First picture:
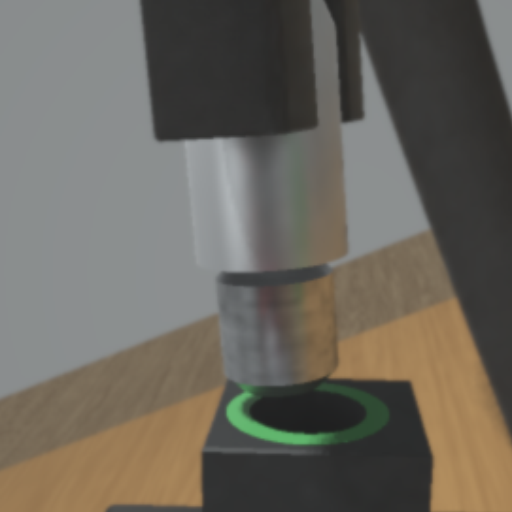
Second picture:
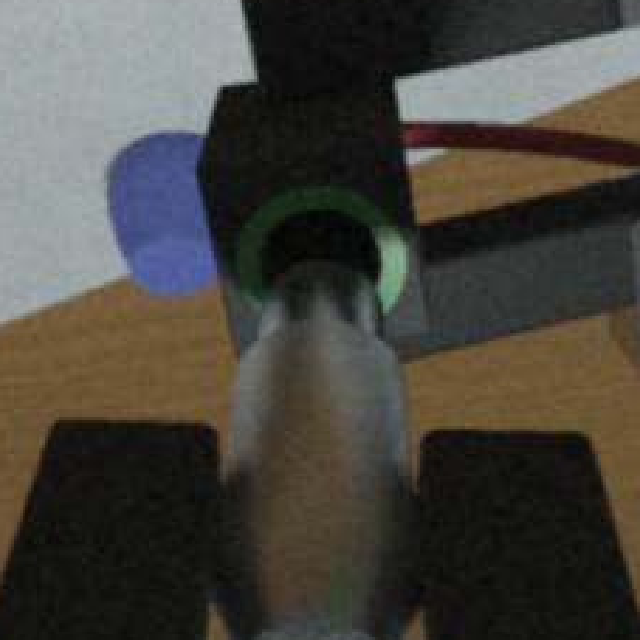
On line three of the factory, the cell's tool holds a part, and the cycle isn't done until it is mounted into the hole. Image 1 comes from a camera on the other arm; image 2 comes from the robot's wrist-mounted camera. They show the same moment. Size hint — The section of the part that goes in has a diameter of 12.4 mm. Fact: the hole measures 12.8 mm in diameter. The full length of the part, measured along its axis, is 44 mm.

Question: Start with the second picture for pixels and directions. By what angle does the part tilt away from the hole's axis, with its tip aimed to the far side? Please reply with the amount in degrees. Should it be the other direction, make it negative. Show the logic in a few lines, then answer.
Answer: If it were straight, the part would be seen about 30° from end-on
It's seen about 35° from end-on
Its back end leans 35 - 30 = 5° to the far side, so its tip points to the near side
=> -5
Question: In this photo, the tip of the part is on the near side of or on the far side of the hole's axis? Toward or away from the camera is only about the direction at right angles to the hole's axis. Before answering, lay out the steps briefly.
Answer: The second picture: tip at x=322, y=302, hole at x=321, y=263
The first picture: tip at x=282, y=382, hole at x=308, y=410
Let g be the gap along the axis, d the offset away from the second picture's camera, and s the offset to the right in the second picture
s ≈ 0.3 mm
In the second picture it looks 3.9 mm out along the axis: 0.47 g + 0.89 d = 3.9
In the first picture it looks 2.9 mm out along the axis: 0.93 g + 0.08 d - 0.37 s = 2.9
Solving: g = 3.0 mm, d = 2.8 mm
=> Far side
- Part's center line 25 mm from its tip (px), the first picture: x=264, y=150
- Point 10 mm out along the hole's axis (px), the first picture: x=310, y=322
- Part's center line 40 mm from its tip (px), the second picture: x=315, y=628
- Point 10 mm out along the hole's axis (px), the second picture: x=319, y=313
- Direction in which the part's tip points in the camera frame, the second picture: [0.02, -0.40, 0.91]
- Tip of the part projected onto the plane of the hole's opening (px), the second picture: x=323, y=288
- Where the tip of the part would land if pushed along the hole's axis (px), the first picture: x=282, y=409
